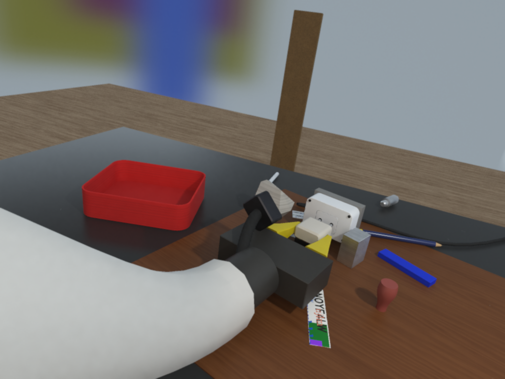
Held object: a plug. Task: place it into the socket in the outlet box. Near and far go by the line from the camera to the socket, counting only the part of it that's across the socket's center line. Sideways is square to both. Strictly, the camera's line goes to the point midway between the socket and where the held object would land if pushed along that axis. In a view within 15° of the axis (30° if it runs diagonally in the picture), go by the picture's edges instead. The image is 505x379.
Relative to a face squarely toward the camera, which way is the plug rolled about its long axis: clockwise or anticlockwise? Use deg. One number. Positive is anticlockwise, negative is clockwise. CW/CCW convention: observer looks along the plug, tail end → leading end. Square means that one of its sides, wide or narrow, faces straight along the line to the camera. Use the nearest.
+35
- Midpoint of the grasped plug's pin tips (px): (325, 222)
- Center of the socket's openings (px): (325, 222)
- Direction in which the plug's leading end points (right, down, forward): [0.60, -0.25, 0.76]
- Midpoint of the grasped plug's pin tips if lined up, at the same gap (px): (325, 222)
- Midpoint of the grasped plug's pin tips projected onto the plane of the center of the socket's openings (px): (326, 222)
